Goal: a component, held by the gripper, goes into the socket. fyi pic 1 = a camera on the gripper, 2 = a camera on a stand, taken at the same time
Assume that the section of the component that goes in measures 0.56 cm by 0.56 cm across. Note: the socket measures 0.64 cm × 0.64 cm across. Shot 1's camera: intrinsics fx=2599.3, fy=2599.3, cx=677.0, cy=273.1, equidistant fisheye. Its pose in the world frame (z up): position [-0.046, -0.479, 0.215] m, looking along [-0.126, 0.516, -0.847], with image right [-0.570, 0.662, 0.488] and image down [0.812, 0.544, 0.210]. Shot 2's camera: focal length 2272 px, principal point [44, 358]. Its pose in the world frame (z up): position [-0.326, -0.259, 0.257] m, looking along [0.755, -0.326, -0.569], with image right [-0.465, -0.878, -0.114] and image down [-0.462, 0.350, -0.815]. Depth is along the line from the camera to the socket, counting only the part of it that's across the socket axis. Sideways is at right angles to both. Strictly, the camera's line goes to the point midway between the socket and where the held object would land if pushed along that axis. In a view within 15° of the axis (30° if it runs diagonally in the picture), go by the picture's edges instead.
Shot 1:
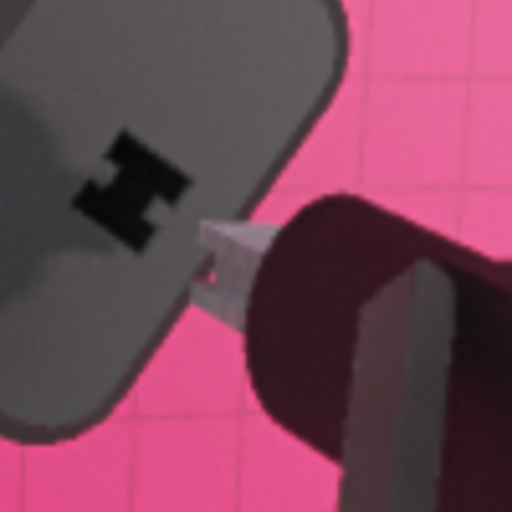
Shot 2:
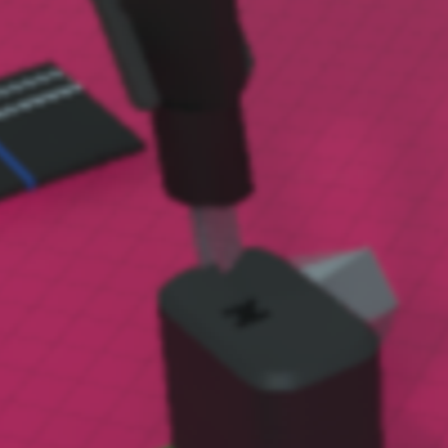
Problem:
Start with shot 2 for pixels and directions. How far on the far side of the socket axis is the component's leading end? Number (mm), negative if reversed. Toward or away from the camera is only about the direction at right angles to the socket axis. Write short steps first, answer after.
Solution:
Shot 2: tip at [220, 259], socket at [246, 312]
Shot 1: tip at [231, 262], socket at [132, 193]
Let g be the gap along the axis, d the offset away from shot 2's camera, and s the offset to the right in shot 2
s ≈ -3.6 mm
In shot 2 it looks 9.0 mm out along the axis: 0.83 g + 0.56 d = 9.0
In shot 1 it looks 0.5 mm across the axis (down is positive): 0.83 d - 0.56 s = 0.5
Solving: g = 12.1 mm, d = -1.8 mm
Answer: -1.8

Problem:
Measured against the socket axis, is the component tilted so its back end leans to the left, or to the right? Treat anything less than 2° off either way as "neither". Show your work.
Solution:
Tip at [220, 259]
30 mm back along its center line: [195, 105]
If it were straight, that would be at [206, 98]
The difference has a component of 12.2 px to the left
At about 6.43 px/mm, that's 12.2 / 6.43 = 1.9 mm
Its back end leans asin(1.9 / 30) = 4° that way, so its tip points to the right
Answer: left

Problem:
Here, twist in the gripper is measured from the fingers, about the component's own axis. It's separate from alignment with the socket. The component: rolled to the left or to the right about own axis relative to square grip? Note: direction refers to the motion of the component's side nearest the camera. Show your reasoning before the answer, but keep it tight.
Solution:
Across its tip, its midline runs from [205, 256] to [235, 262]
Square in the fingers, that would run from [211, 251] to [229, 266]
So it's rolled about 31° to the right
Answer: right

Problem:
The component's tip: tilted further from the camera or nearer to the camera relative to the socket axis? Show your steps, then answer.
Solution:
If it were straight, the component would be seen about 57° from end-on
It's seen about 54° from end-on
Its back end leans 57 - 54 = 3° nearer to the camera, so its tip points further from the camera
Answer: further

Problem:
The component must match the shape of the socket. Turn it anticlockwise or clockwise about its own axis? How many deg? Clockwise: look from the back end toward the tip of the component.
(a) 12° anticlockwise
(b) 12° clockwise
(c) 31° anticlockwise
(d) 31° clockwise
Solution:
d

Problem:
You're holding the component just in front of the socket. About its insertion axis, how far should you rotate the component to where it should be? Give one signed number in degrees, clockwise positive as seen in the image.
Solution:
+31°

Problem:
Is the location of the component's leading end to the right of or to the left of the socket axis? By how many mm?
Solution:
3.6 mm left

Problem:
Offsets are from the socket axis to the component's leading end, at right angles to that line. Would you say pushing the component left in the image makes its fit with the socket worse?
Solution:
Yes
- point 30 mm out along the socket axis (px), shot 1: [282, 285]
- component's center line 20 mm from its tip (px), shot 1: [368, 340]
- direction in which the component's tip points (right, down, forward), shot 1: [-0.56, -0.24, 0.80]
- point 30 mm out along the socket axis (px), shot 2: [234, 157]
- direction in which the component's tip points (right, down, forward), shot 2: [0.18, 0.77, 0.61]
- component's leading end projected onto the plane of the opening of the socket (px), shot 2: [225, 320]
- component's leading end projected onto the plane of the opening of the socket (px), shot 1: [173, 226]
